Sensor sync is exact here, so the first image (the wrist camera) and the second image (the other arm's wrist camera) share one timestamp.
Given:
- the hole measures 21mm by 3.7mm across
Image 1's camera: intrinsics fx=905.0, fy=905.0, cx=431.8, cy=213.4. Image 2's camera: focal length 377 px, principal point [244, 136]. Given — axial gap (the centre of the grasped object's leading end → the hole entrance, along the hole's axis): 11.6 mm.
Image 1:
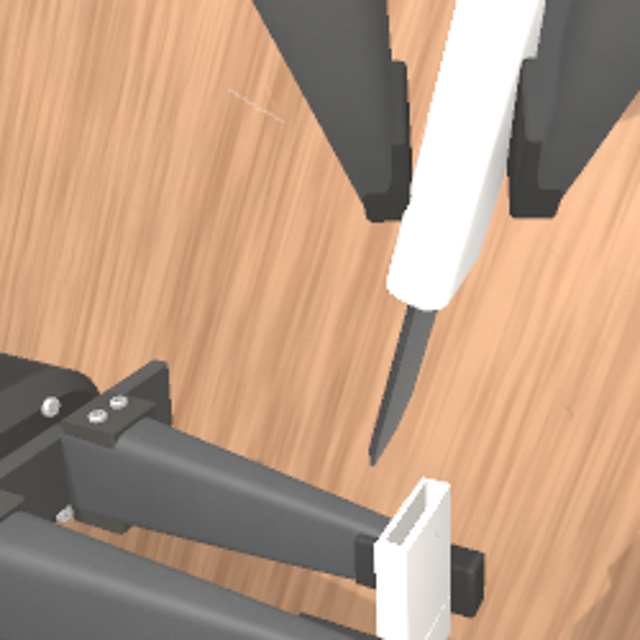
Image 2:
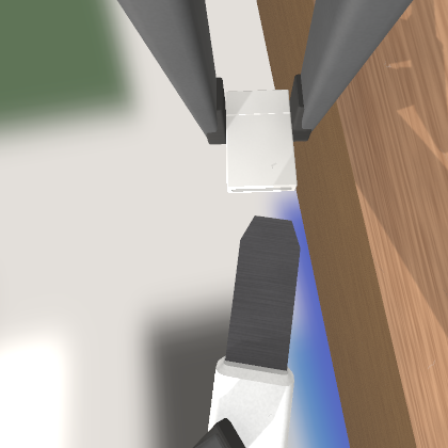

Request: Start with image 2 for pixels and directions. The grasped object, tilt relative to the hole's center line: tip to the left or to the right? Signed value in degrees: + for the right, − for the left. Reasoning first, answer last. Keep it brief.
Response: Tip at [273, 218]
50 mm back along its center line: [253, 384]
If it were straight, that would be at [285, 408]
The difference has a component of 31.6 px to the left
At about 3.53 px/mm, that's 31.6 / 3.53 = 9.0 mm
Its back end leans asin(9.0 / 50) = 10° that way, so its tip points to the right
Answer: 10
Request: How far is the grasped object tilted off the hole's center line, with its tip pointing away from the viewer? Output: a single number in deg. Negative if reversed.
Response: -18
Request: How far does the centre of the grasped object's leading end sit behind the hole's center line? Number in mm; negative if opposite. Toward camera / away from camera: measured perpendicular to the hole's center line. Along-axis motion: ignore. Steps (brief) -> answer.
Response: Image 2: tip at [273, 218], hole at [261, 189]
Image 1: tip at [384, 446], hole at [414, 511]
Let g be the gap along the axis, d the offset away from image 2's camera, and s the offset to the right in image 2
s ≈ 3.2 mm
In image 2 it looks 9.1 mm out along the axis: 0.96 g + 0.27 d = 9.1
In image 1 it looks -5.8 mm across the axis (right is positive): 0.94 d + 0.35 s = -5.8
Solving: g = 11.5 mm, d = -7.4 mm
Answer: -7.4
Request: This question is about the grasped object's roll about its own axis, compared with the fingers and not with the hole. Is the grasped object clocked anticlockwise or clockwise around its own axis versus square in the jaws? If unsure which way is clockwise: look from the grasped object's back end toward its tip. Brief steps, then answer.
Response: Across its tip, its midline runs from [254, 215] to [291, 220]
Square in the fingers, that would run from [256, 215] to [290, 221]
So it's rolled about 22° clockwise
Answer: clockwise
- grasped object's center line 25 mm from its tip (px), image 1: [409, 356]
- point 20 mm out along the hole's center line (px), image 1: [412, 423]
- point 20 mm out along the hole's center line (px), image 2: [265, 249]
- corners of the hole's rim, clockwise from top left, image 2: [231, 189], [292, 187], [291, 189], [231, 192]
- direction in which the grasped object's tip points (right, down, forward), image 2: [0.13, -0.99, 0.09]
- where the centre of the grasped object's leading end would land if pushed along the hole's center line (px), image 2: [270, 182]
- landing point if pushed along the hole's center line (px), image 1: [385, 495]
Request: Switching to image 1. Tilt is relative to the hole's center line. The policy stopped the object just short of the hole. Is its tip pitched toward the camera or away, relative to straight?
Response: Its tip is pitched away from the camera.
